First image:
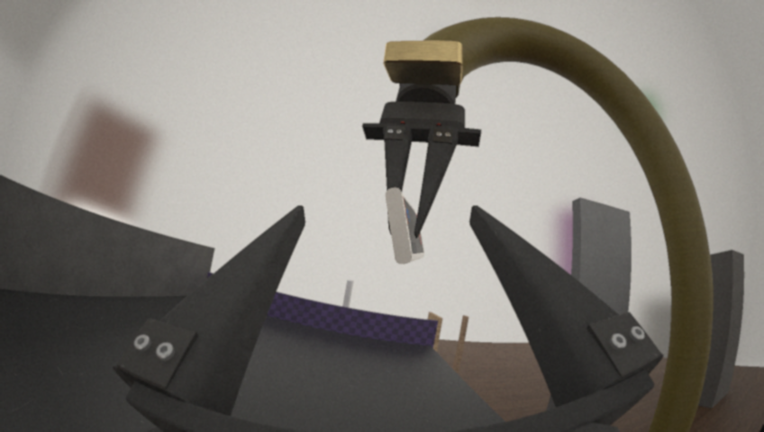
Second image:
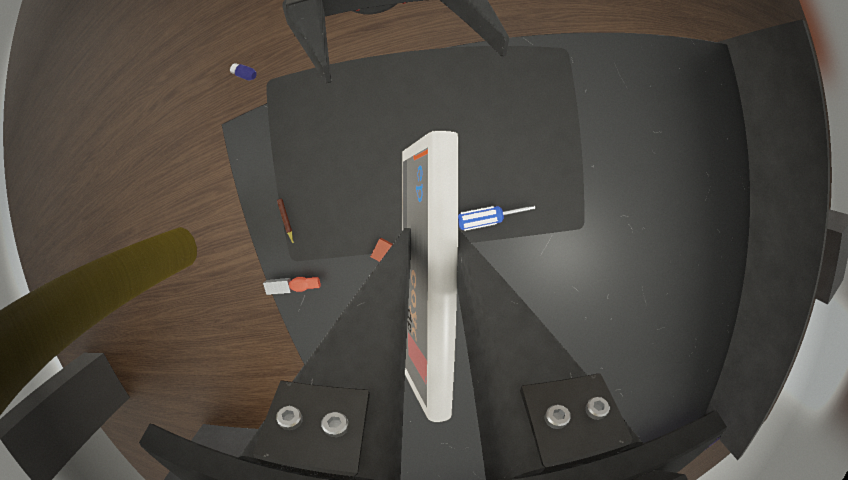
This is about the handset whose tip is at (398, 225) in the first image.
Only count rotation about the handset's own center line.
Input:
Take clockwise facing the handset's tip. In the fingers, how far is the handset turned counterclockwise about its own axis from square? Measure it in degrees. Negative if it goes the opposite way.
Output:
17
